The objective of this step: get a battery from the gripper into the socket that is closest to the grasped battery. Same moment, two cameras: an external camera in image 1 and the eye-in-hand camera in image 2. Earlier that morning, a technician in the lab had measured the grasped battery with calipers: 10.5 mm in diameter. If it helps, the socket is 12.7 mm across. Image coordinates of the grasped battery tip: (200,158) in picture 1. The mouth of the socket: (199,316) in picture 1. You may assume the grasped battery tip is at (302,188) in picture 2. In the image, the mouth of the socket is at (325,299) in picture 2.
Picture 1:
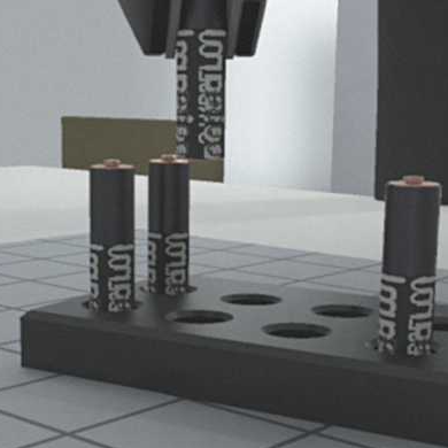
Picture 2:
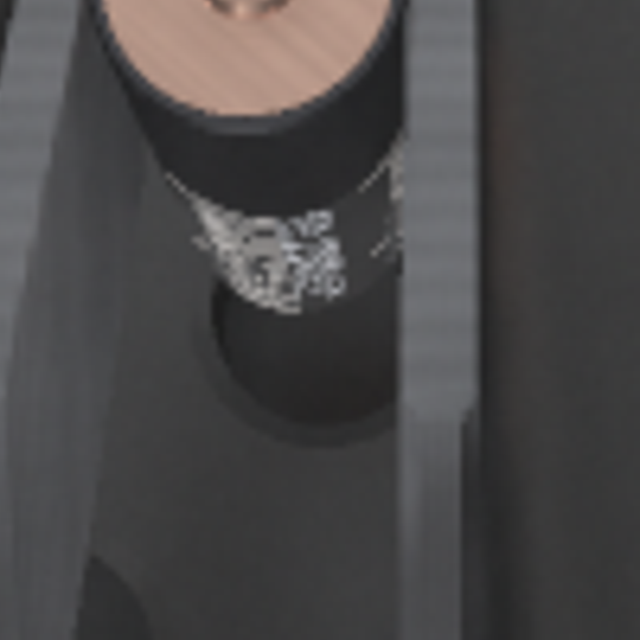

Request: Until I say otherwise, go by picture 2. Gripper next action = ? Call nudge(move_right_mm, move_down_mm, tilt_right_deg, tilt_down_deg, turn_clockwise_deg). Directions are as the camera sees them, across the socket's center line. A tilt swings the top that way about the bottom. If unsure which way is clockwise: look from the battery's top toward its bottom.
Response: nudge(-0.3, 0.4, 0, 0, 0)
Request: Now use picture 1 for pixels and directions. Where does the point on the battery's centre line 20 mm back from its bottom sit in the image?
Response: (201,63)
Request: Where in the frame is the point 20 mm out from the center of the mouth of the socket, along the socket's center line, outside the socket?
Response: (200,226)
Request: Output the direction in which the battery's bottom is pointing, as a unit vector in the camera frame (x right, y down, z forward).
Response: [0.00, 0.98, 0.21]
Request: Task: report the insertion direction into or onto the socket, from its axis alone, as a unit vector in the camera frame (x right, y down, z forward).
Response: [-0.01, 0.98, 0.20]
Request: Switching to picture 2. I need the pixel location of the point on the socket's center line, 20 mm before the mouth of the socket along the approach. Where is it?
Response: (309,246)
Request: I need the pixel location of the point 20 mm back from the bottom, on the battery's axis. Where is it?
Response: (282,104)
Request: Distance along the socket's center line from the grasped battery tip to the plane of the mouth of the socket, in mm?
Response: 34.7 mm
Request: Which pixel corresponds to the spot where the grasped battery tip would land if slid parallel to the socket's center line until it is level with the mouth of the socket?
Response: (331,290)
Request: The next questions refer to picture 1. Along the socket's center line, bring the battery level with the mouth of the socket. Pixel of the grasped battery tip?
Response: (198,317)
